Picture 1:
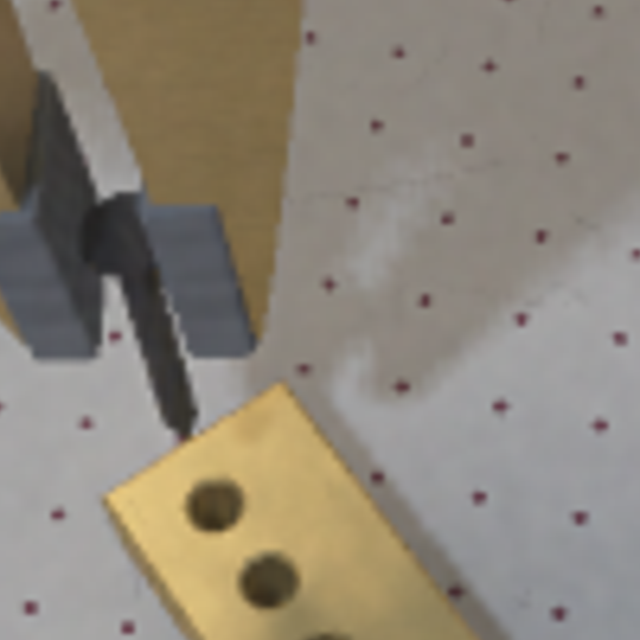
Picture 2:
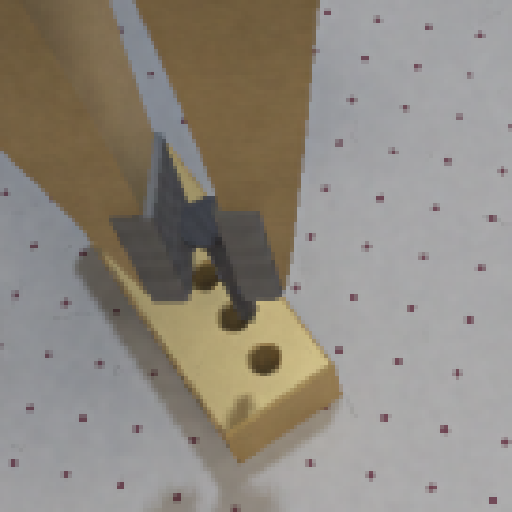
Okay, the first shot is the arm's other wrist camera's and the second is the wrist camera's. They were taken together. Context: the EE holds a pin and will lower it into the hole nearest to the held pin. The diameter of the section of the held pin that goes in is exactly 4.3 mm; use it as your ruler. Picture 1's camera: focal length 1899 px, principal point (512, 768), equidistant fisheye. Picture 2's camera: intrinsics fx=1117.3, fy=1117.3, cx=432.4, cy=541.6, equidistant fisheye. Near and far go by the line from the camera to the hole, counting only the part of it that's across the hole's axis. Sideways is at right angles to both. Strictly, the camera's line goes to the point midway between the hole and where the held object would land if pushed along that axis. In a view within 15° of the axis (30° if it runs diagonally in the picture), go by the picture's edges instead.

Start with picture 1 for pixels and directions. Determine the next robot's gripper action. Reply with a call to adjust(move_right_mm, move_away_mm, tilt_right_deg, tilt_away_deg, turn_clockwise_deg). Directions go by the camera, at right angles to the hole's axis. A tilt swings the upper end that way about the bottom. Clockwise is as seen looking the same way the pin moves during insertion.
adjust(0.4, -0.3, -2, -2, 0)
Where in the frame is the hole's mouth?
(215, 504)
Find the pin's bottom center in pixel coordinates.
(187, 438)
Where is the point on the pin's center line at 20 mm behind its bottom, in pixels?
(162, 355)
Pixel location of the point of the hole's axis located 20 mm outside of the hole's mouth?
(191, 439)
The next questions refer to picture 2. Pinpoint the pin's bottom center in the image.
(252, 321)
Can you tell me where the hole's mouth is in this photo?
(264, 358)
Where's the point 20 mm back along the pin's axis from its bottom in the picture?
(233, 281)
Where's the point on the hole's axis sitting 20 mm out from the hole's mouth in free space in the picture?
(249, 321)
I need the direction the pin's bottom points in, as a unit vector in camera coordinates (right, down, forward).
[0.02, 0.19, 0.98]
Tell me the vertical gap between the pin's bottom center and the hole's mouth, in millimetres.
20.0
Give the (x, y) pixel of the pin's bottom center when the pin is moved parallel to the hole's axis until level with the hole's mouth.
(266, 359)
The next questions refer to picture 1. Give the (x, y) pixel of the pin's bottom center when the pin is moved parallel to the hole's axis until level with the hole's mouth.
(211, 504)
